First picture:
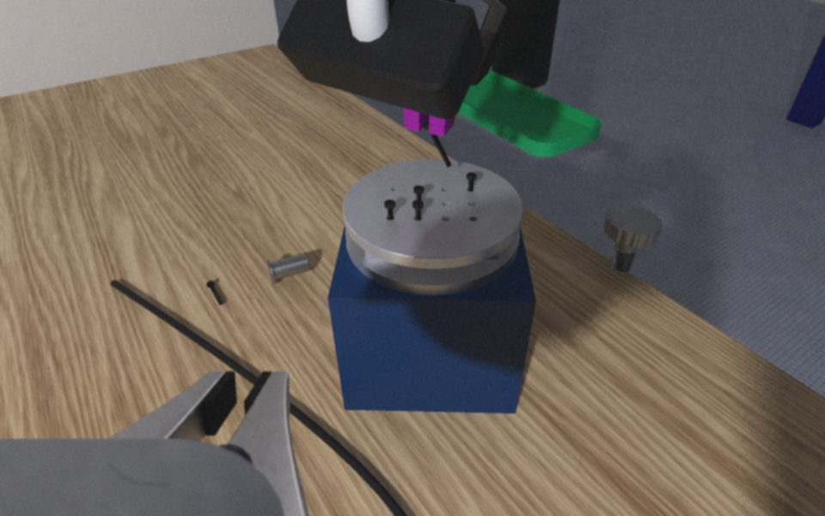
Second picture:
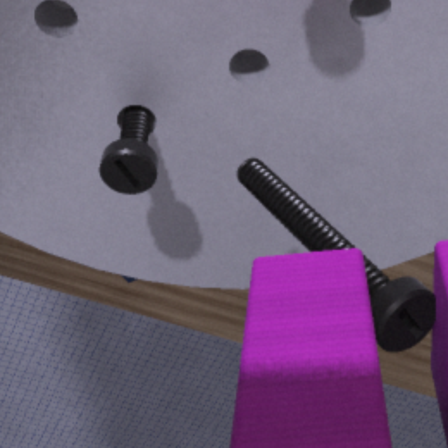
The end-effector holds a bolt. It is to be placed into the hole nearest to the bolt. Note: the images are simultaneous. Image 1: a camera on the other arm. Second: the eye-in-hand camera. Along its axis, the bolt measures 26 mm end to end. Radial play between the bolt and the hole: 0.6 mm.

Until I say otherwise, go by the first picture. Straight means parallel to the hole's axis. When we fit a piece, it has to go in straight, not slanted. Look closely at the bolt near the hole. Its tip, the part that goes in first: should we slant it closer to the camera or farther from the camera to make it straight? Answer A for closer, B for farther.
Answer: B

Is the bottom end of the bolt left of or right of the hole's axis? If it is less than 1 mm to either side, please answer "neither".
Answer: Right

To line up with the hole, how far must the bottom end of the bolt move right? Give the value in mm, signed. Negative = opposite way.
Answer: -2.0

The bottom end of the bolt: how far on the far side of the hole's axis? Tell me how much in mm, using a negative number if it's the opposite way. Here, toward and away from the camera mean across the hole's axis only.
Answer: 3.7

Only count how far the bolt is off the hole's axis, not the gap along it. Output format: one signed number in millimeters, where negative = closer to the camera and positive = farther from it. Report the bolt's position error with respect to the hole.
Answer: 3.7

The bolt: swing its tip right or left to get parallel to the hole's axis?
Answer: Left

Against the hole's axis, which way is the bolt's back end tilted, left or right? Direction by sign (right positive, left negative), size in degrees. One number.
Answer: -27

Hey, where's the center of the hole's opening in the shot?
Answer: (444, 189)

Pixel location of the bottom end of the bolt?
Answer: (449, 166)

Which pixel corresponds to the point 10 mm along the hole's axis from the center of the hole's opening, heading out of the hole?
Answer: (445, 173)

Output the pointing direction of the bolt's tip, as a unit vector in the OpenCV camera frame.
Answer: [0.46, 0.77, 0.44]

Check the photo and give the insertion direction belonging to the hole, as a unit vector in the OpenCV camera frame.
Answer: [0.01, 0.78, 0.62]

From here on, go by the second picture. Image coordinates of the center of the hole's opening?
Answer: (249, 66)

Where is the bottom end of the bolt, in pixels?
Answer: (249, 170)

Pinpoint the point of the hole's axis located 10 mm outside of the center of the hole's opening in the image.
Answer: (249, 121)

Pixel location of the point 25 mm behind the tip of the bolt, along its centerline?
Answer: (402, 315)

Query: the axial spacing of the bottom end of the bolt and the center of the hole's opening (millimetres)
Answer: 12.2 mm

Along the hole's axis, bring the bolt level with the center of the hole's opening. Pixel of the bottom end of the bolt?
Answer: (248, 101)

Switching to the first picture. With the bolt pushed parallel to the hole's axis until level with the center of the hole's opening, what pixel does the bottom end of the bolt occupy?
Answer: (448, 185)

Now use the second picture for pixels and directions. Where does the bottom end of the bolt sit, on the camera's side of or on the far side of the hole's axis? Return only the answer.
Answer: Far side

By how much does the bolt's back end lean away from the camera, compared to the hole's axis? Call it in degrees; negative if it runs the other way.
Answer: -7

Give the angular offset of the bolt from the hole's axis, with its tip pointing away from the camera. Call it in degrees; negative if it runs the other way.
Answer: 7
